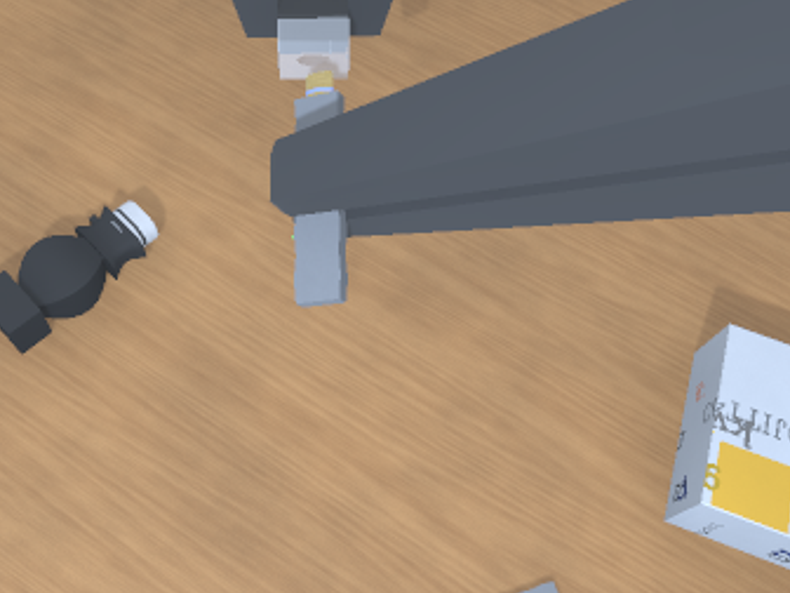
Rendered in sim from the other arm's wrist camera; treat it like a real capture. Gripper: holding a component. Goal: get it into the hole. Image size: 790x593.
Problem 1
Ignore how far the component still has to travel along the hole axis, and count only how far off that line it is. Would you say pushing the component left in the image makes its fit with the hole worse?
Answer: No

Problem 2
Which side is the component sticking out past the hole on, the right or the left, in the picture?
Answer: right

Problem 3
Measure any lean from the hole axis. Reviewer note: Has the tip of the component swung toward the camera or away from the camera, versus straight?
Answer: The tip has swung 15° toward the camera.

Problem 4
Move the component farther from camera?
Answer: Yes

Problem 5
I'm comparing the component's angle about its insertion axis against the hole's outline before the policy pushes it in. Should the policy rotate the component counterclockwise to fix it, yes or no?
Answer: No.

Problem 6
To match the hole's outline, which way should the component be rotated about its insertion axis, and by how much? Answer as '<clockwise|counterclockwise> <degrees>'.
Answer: clockwise 24

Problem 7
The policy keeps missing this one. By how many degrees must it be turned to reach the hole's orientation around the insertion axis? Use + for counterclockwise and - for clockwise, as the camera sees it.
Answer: -24°
